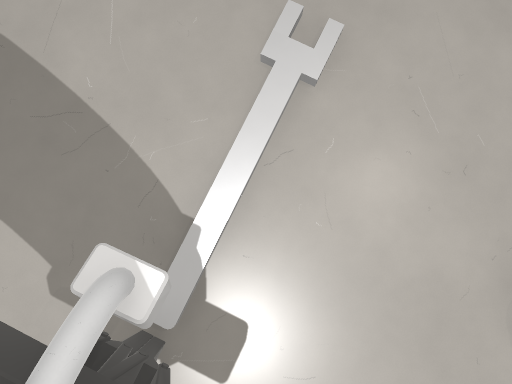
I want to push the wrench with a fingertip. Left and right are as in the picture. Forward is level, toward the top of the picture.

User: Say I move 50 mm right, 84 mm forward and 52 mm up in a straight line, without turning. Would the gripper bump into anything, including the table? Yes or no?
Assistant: Yes
